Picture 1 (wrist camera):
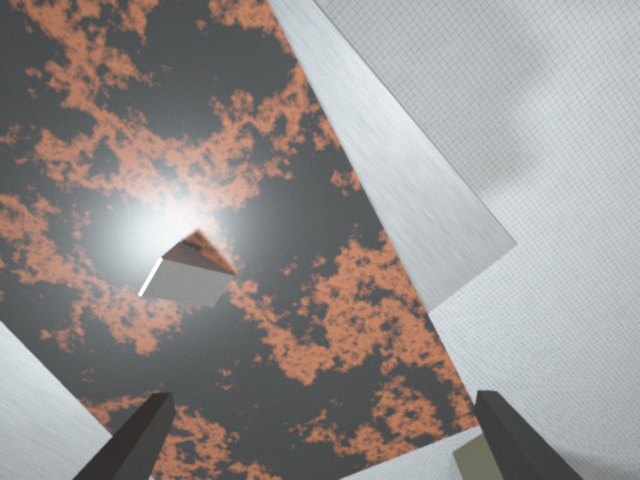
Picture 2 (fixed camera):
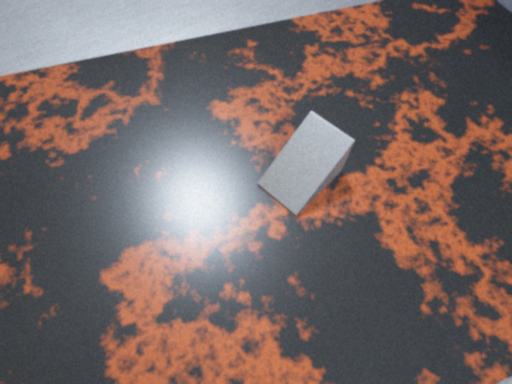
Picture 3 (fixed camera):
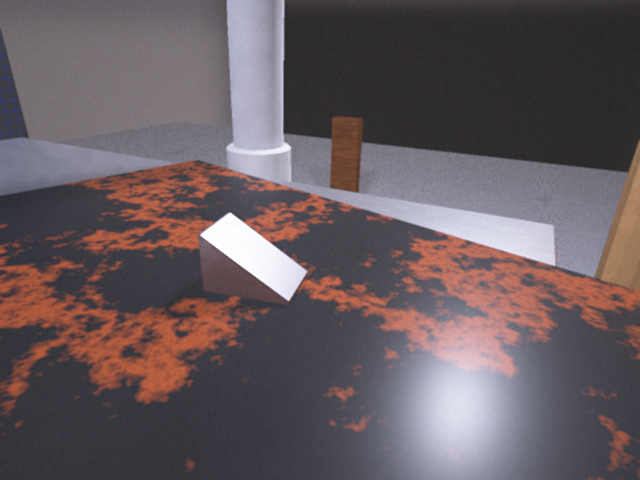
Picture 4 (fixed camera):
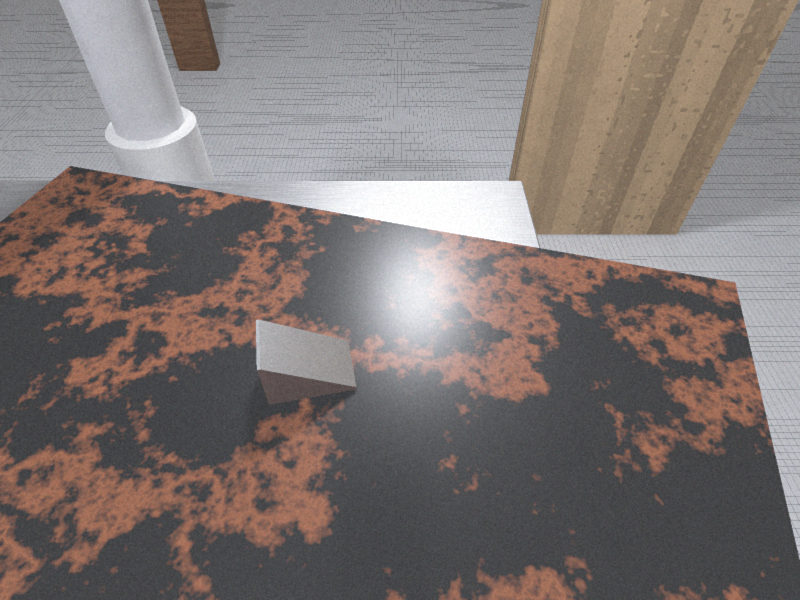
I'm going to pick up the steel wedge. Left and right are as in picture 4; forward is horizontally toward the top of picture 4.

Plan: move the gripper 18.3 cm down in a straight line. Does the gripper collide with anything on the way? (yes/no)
no
